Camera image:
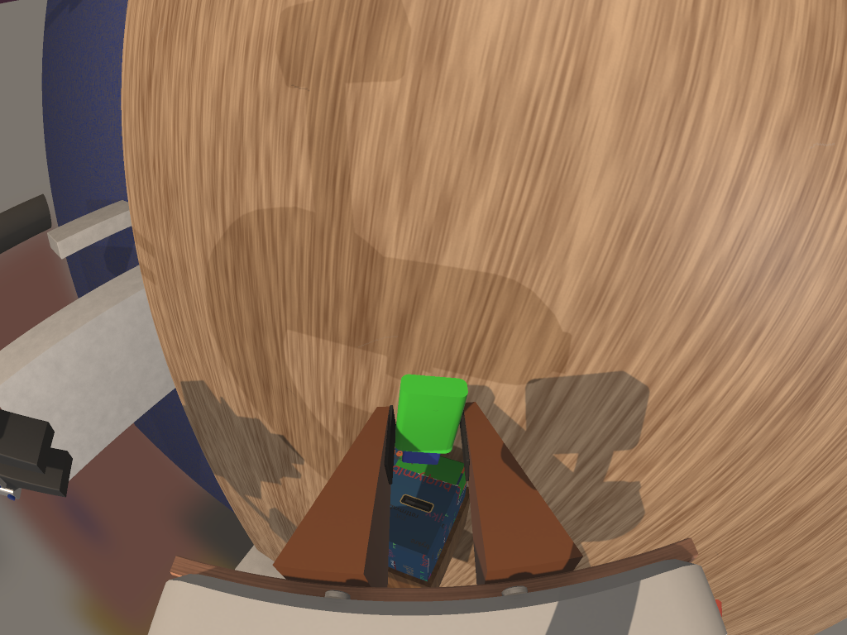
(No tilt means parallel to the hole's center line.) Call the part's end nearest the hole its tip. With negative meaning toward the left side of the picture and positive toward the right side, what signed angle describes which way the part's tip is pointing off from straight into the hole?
-6°
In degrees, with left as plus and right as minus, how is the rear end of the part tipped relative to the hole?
-6°
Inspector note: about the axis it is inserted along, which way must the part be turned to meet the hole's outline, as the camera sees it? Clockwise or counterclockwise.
clockwise
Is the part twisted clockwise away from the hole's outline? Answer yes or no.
No
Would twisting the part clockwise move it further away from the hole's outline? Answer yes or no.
No
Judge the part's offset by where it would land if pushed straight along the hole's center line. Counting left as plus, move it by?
1.5 mm
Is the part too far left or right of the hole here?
right
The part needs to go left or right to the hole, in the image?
Left
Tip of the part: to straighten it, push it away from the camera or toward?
Toward
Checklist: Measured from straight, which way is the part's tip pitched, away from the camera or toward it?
The tip is pitched 3° away from the camera.
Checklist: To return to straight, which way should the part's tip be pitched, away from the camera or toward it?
The tip should be pitched 3° toward the camera.
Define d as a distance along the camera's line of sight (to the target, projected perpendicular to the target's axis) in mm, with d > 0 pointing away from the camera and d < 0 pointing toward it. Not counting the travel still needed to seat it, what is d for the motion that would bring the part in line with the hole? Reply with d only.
-1.5
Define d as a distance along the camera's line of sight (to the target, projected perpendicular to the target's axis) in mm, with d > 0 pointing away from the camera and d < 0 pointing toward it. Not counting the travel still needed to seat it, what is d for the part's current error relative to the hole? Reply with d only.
1.5
